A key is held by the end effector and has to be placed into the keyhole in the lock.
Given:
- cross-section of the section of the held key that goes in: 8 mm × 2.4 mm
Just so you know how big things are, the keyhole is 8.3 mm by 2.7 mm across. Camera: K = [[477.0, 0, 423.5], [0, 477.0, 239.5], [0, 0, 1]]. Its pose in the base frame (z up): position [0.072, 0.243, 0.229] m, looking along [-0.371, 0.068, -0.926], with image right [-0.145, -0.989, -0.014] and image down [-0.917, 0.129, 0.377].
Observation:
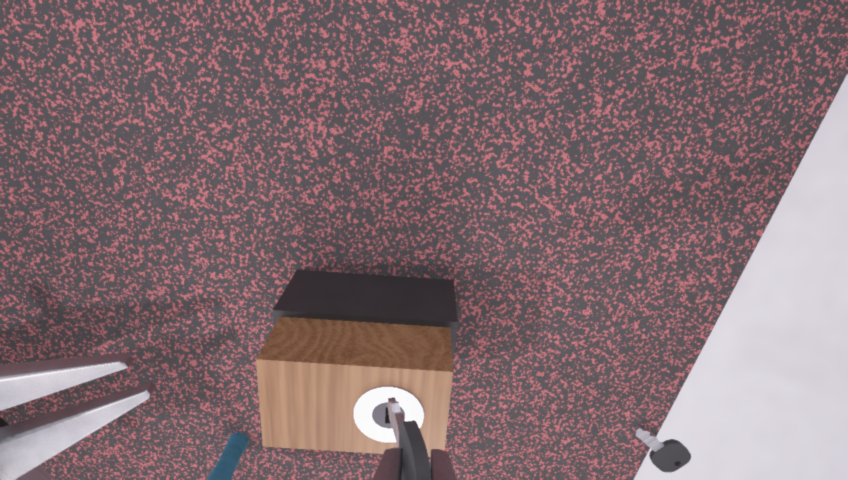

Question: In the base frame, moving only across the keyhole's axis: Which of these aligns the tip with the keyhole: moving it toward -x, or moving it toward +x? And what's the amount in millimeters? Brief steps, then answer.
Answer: Move to the right ≈ -0.4 mm, along [-0.26, -0.97, 0.00]
Move away from the viewer ≈ 38.1 mm, along [-0.97, 0.26, 0.00]
x: -0.4 × -0.26 + 38.1 × -0.97 = -36.9 mm
=> 36.9 mm -x

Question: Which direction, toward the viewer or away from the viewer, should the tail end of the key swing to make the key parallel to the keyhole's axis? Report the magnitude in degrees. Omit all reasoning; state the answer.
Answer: 11 deg away

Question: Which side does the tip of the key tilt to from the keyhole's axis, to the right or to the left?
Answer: left

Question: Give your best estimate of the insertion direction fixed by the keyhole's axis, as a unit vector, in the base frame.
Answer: [0.00, 0.00, -1.00]

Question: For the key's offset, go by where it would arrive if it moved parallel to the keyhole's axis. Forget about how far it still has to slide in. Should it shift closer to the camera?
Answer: No

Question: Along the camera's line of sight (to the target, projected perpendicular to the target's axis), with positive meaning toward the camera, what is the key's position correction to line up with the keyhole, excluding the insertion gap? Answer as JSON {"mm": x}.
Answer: {"mm": -38.1}

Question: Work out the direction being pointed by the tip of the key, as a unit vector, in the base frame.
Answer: [-0.12, 0.27, -0.96]

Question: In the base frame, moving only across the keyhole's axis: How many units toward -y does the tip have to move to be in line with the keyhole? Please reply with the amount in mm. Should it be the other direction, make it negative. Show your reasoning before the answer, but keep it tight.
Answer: Move to the right ≈ -0.4 mm, along [-0.26, -0.97, 0.00]
Move away from the viewer ≈ 38.1 mm, along [-0.97, 0.26, 0.00]
y: -0.4 × -0.97 + 38.1 × 0.26 = 10.3 mm
=> -10.3

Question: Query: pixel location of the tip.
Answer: (391, 400)

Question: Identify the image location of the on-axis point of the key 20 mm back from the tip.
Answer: (403, 440)

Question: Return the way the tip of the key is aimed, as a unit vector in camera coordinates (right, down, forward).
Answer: [-0.23, -0.22, 0.95]

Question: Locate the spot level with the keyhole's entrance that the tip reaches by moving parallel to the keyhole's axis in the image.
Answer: (398, 337)
